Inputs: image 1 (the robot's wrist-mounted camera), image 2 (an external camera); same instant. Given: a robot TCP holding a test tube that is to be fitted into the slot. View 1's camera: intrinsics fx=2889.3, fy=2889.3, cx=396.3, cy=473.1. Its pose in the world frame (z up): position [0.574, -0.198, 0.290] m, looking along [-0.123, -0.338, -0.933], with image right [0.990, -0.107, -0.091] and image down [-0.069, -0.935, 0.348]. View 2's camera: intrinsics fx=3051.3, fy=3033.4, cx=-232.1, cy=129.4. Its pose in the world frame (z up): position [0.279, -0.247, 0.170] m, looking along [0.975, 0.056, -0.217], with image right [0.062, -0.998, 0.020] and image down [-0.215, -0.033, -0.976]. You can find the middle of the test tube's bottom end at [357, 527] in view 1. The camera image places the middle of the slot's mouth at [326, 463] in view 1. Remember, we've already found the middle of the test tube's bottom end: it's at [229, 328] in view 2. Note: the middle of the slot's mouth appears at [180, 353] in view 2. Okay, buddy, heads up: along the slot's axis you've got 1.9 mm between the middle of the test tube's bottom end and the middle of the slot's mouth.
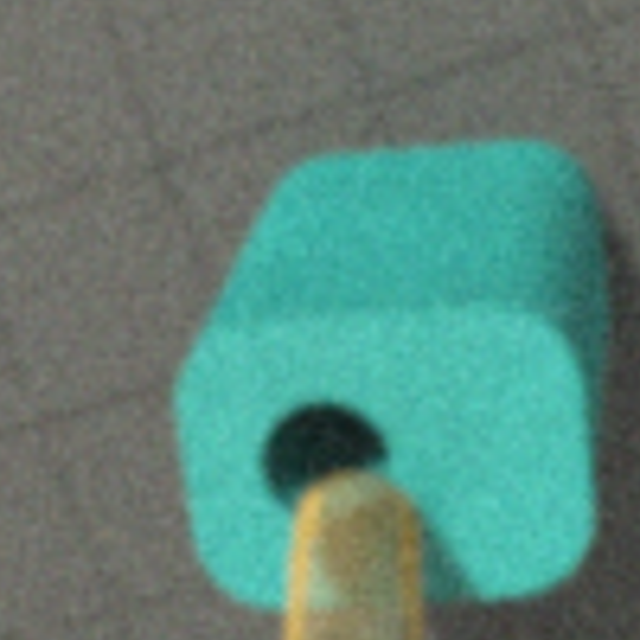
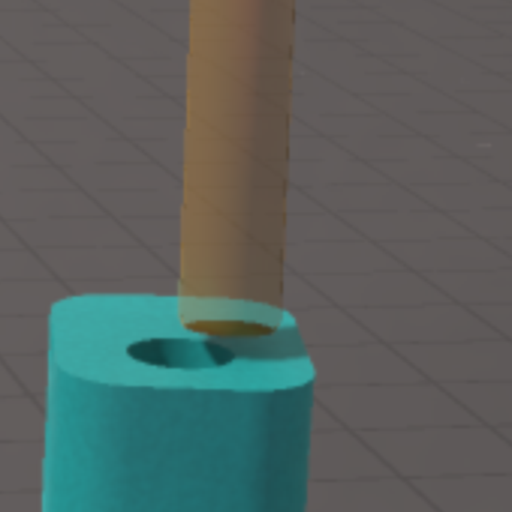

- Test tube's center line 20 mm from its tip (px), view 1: [353, 632]
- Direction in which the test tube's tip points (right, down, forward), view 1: [0.00, -0.34, 0.94]
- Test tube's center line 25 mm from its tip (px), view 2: [240, 53]
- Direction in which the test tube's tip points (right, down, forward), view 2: [-0.02, 0.99, 0.13]
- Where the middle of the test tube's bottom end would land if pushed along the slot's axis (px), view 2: [228, 348]
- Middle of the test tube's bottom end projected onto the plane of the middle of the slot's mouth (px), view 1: [360, 517]
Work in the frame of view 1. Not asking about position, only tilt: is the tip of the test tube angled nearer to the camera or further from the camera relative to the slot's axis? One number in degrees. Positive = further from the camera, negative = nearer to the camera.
2
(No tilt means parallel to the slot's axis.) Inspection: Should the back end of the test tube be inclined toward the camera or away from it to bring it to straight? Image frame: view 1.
The back end should be inclined 2° away from the camera.
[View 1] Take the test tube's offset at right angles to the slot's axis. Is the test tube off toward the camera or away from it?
away
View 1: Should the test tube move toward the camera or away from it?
toward
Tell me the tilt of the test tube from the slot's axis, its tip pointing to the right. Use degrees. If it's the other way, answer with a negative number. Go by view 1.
-5
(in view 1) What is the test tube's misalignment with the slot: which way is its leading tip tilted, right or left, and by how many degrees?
Left, 5 degrees
